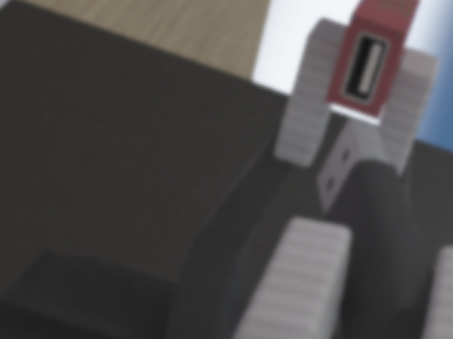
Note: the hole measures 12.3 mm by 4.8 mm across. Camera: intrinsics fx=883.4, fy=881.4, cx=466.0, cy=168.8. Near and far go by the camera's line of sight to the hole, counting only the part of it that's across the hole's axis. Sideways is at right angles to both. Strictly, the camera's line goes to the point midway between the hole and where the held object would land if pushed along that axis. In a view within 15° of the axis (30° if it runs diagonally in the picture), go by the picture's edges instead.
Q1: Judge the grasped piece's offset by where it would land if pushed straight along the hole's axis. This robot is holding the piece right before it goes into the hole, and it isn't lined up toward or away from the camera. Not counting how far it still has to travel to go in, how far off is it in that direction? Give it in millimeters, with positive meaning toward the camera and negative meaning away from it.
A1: -0.9 mm
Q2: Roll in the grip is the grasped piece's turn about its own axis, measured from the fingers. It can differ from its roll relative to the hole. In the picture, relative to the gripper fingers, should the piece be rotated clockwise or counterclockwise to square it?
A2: It should be rotated counterclockwise.
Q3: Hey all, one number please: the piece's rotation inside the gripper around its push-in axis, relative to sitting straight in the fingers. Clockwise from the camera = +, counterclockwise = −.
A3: 19°
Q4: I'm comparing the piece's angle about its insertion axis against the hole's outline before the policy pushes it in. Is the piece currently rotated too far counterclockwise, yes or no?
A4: No.
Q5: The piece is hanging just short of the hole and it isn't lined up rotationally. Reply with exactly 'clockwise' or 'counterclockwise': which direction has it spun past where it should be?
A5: clockwise
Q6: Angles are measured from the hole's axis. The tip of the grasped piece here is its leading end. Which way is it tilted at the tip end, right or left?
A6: left
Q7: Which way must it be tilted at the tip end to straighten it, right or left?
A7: right
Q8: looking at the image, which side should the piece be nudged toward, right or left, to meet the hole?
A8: left
